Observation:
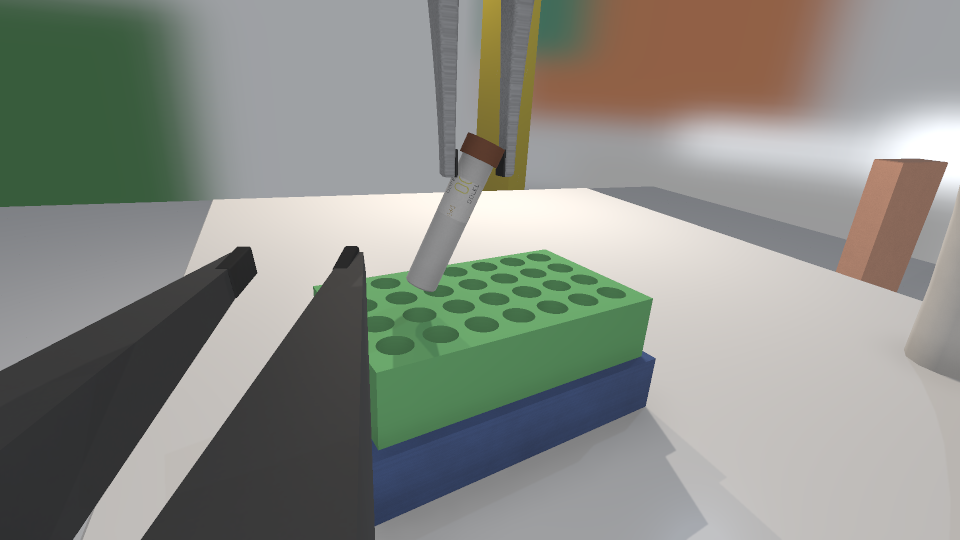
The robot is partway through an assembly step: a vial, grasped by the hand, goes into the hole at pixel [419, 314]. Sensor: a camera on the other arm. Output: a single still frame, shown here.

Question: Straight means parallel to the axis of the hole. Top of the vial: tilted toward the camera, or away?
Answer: Away
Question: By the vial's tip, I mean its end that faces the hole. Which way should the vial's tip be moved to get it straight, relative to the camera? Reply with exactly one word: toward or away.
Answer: away
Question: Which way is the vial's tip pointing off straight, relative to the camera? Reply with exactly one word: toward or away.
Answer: toward
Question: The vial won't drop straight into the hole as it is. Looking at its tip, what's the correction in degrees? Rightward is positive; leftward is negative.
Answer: +23°
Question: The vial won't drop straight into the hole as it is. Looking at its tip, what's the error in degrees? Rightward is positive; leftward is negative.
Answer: -23°
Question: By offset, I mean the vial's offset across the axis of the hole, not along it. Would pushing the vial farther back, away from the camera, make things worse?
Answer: Yes
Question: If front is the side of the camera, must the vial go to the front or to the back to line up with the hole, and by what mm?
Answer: To the front, 11.5 mm.
